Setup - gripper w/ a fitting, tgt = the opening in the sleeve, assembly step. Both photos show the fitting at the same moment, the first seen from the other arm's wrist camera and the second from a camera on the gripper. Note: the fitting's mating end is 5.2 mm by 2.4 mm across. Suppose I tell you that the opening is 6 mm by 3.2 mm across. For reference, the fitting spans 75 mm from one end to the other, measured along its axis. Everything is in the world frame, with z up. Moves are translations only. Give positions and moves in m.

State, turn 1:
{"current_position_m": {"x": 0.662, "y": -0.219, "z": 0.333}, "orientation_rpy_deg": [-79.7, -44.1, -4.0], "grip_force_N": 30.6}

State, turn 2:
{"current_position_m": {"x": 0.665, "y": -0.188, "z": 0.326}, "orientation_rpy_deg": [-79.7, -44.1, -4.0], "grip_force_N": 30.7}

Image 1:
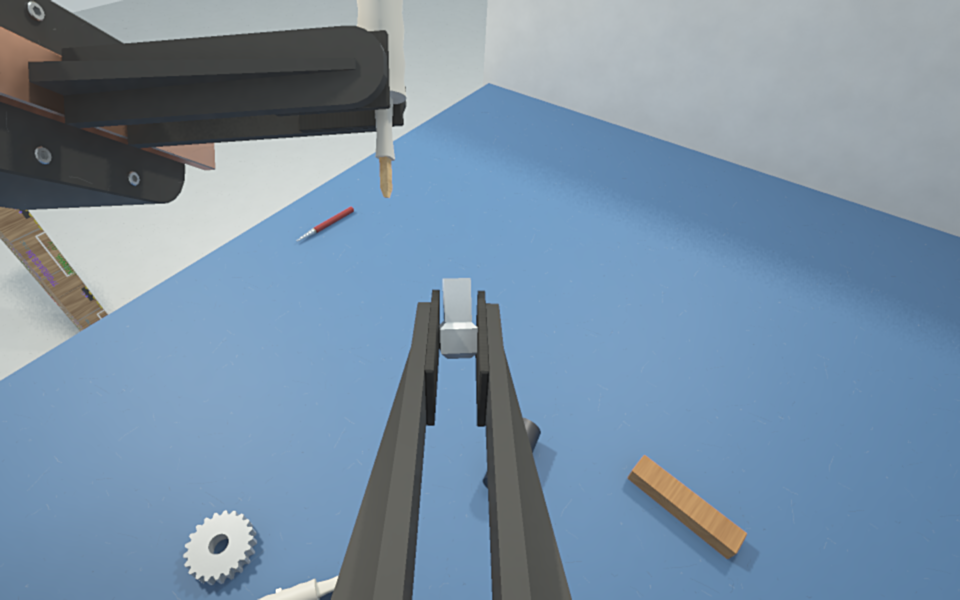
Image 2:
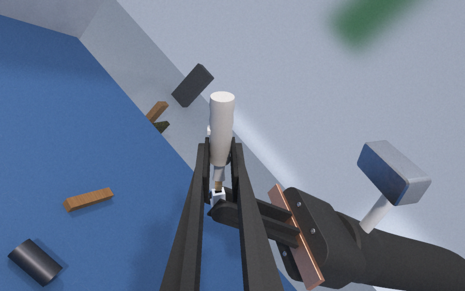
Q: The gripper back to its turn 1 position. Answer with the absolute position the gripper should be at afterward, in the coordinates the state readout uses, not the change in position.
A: {"x": 0.662, "y": -0.219, "z": 0.333}
